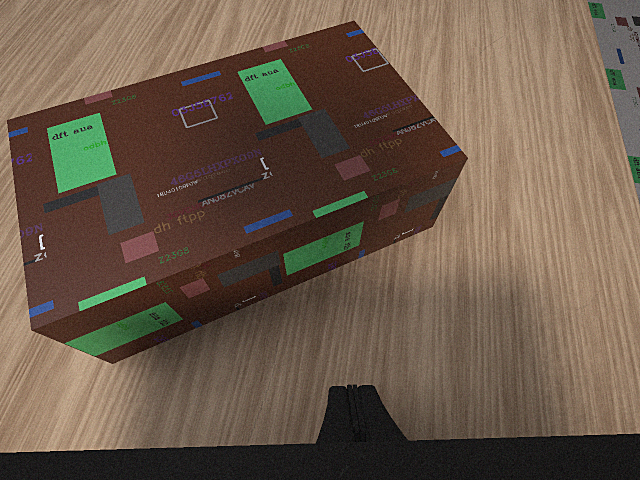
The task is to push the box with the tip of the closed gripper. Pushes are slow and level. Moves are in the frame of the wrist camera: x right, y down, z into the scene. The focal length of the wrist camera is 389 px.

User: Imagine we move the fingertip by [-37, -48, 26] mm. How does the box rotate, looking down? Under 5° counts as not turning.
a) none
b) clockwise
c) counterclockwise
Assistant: b

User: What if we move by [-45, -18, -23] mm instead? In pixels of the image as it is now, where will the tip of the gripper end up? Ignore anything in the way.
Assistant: [162, 354]

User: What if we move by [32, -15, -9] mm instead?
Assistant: [476, 352]

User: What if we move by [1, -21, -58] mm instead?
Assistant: [396, 406]
